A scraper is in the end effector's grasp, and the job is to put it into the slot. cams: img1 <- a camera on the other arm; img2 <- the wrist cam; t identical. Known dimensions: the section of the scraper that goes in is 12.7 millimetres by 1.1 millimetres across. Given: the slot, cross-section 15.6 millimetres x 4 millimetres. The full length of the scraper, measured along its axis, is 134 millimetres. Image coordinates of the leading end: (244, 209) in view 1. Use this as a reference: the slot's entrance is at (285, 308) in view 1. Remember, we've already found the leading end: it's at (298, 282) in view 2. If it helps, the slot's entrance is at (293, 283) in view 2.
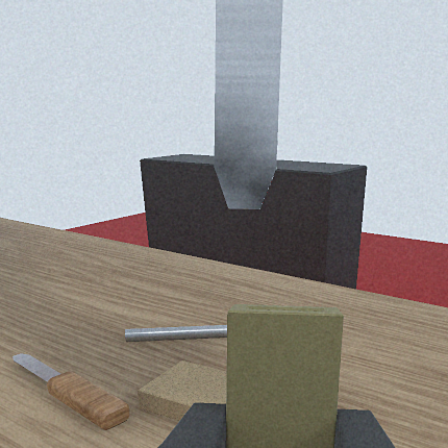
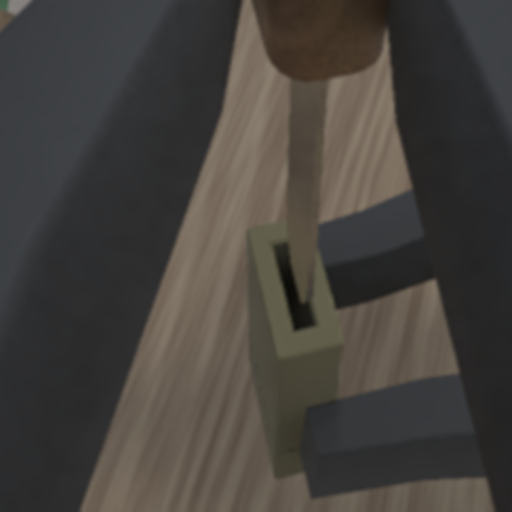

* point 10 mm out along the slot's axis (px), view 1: (287, 260)
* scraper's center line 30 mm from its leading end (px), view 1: (248, 46)
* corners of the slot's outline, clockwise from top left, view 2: (271, 243), (292, 238), (316, 324), (293, 330)
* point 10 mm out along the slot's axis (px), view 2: (294, 255)
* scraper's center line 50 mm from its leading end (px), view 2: (307, 93)
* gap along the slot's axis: 20.2 mm
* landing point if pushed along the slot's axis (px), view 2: (295, 340)
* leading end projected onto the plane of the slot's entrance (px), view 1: (242, 306)
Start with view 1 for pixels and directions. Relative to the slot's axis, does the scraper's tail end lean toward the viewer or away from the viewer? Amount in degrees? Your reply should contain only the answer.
0 degrees
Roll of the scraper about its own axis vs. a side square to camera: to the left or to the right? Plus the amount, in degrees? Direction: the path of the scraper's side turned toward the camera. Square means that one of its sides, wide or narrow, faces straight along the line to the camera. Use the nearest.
left, 5 degrees
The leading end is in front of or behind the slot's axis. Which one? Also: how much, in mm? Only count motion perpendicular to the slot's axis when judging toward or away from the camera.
behind, 2.5 mm
